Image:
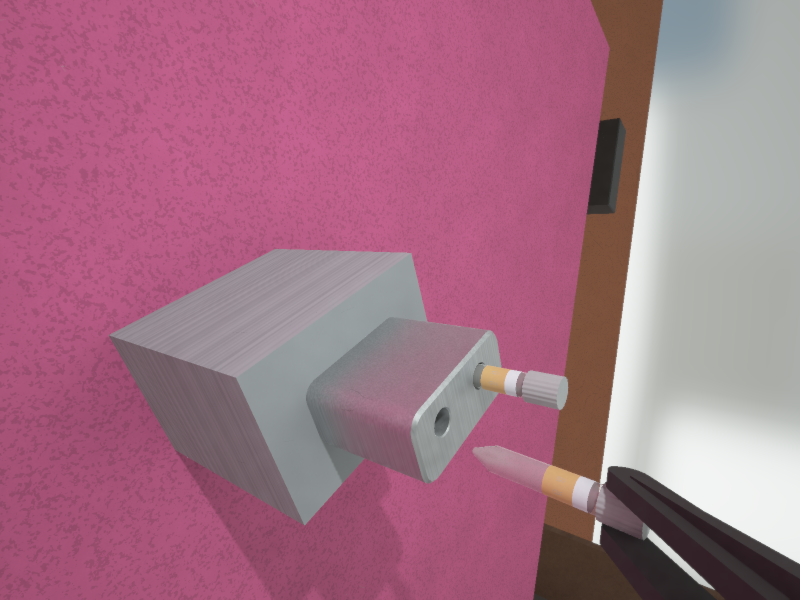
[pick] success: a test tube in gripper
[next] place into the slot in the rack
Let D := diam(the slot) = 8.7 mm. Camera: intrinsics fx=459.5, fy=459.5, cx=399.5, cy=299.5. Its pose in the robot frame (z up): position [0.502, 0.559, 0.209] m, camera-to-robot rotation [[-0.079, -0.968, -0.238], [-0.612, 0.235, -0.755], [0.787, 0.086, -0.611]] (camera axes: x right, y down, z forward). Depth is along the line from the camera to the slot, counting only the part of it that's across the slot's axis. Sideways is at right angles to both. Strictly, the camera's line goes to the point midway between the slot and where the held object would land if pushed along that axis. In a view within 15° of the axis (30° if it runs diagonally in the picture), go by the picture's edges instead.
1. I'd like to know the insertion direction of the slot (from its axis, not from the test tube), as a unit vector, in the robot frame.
[0.00, 0.00, -1.00]
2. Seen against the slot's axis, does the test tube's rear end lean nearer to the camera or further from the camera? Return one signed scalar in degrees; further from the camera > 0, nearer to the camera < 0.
-4
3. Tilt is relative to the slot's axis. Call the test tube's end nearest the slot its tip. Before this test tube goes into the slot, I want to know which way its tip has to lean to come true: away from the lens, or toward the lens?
Toward the lens
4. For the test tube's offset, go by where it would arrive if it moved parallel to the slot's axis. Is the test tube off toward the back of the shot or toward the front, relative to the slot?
Toward the back
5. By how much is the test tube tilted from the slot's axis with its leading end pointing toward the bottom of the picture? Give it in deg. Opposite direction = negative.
-3
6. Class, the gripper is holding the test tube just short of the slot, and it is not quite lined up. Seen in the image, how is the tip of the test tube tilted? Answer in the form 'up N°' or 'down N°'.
up 3°
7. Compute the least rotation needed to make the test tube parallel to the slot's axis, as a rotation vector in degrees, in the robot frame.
[5, 0, 0]
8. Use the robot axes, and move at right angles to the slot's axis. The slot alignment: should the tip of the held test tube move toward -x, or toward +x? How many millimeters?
+x, 11.9 mm
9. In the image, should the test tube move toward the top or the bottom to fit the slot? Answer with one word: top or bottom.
top
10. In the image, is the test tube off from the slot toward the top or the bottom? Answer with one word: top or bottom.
bottom
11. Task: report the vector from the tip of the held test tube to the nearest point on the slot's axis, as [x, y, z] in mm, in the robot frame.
[11.9, 7.8, 0.0]
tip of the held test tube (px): [474, 450]
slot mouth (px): [443, 422]
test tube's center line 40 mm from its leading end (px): [606, 502]
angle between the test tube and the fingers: 48 degrees
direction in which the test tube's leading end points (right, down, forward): [-0.74, -0.11, 0.67]
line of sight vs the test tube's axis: 61 degrees
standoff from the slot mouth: 5.8 mm
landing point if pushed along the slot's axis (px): [458, 445]
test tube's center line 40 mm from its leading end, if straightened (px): [610, 495]
